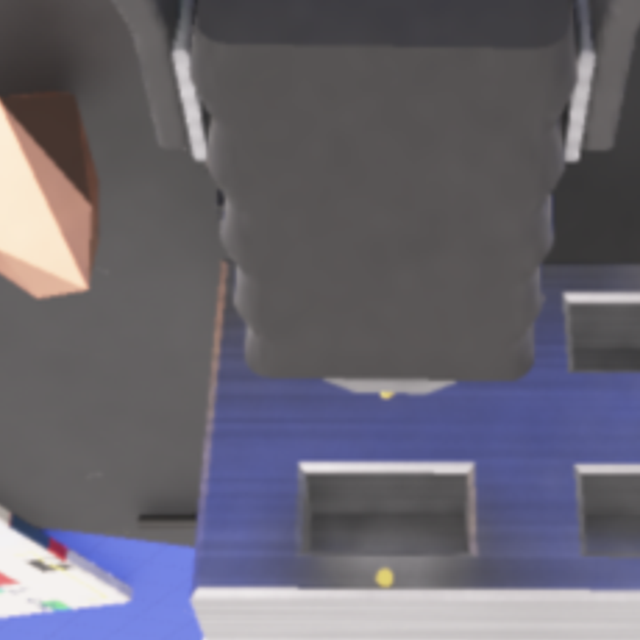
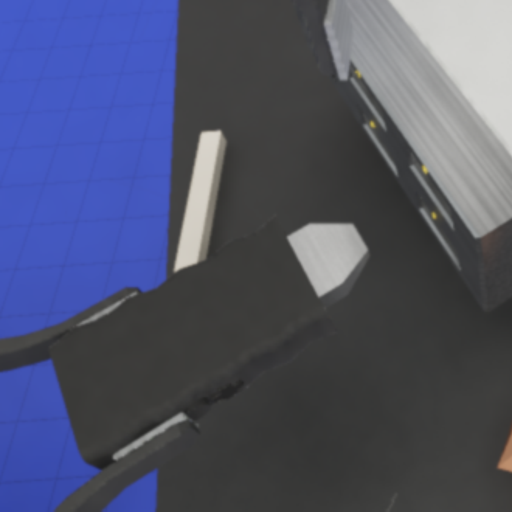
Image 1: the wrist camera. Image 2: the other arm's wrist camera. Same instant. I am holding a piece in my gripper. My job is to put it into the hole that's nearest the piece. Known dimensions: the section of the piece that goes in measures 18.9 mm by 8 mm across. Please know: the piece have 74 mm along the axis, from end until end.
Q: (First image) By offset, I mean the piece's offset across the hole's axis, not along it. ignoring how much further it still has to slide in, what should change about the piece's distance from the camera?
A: make it closer
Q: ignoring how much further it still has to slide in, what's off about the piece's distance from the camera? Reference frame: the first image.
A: it's too far
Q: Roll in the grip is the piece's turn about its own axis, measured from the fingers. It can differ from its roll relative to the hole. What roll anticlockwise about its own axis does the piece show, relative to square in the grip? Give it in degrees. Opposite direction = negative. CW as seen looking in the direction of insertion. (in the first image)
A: -1
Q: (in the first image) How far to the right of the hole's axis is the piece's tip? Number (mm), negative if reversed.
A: 1
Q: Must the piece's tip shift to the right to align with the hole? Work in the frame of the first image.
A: No
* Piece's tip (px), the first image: (391, 378)
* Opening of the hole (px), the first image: (385, 508)
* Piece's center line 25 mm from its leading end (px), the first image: (389, 276)
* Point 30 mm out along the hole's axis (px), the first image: (382, 411)
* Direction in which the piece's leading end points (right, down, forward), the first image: [0.00, 0.60, 0.80]
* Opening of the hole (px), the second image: (428, 186)
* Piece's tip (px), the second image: (361, 239)
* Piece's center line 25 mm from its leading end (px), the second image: (272, 292)
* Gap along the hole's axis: 21 mm
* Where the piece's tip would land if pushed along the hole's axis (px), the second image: (430, 198)
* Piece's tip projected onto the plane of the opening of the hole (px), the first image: (392, 448)
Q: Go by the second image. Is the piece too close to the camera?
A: No.
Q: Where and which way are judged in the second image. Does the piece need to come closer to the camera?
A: Yes.
